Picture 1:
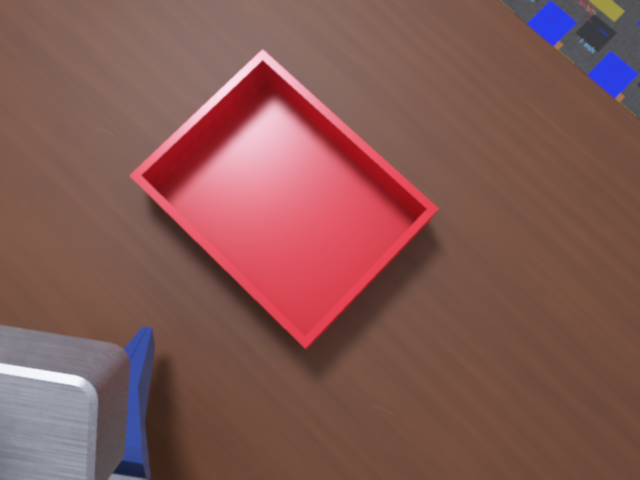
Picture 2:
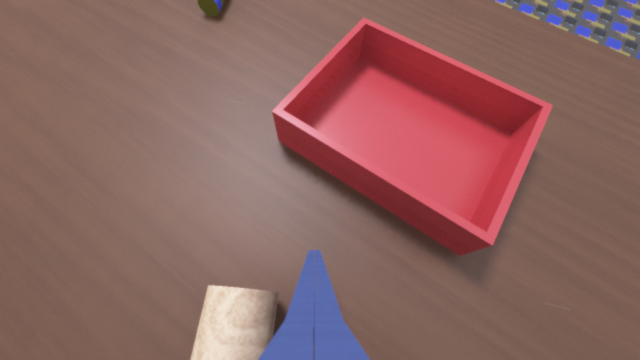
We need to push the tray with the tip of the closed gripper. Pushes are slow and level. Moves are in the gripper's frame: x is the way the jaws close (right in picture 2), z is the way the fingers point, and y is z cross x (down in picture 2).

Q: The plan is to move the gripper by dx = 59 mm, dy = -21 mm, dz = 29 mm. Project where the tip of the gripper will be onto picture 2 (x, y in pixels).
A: [431, 187]

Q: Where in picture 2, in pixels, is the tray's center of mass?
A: [404, 129]

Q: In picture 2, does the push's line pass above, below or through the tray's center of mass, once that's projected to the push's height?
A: Below it

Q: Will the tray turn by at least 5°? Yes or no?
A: Yes
